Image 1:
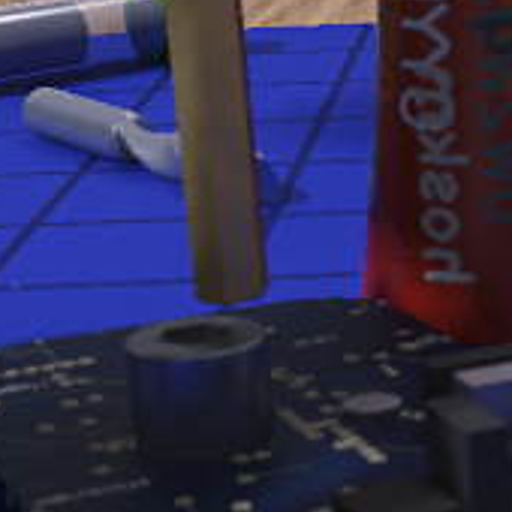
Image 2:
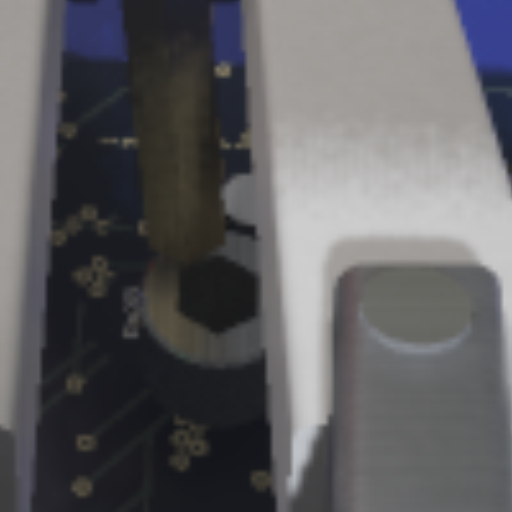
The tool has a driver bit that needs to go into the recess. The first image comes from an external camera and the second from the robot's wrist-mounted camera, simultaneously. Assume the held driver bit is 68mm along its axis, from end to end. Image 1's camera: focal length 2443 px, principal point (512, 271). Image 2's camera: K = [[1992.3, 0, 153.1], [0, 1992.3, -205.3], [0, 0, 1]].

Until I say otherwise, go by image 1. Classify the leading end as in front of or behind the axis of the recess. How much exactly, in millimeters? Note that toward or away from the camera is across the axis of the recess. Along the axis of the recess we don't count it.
behind, 4 mm

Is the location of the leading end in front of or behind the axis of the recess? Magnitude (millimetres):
behind, 4 mm

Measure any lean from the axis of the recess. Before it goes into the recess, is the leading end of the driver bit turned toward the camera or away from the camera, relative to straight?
toward

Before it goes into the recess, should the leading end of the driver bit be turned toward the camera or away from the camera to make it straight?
away

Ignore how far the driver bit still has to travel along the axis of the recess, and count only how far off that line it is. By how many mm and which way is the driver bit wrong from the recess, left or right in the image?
4 mm right

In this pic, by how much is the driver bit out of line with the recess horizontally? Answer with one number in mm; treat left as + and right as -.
-4 mm
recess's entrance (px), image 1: (196, 334)
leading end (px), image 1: (233, 297)
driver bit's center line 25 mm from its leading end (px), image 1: (205, 22)
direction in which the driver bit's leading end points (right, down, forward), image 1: [0.07, 0.98, 0.20]
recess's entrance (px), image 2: (218, 293)
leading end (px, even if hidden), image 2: (186, 230)
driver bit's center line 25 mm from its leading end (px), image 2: (169, 29)
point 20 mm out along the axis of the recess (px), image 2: (224, 141)
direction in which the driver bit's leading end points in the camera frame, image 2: [0.06, 0.73, 0.68]
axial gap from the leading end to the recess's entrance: 2 mm
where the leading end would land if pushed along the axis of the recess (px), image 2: (186, 244)
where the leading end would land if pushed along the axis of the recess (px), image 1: (234, 319)

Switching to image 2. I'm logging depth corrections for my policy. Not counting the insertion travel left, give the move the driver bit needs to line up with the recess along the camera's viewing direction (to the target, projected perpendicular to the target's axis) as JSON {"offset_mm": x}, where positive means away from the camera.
{"offset_mm": -5}

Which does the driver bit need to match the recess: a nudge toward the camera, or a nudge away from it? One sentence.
It needs a nudge toward the camera.
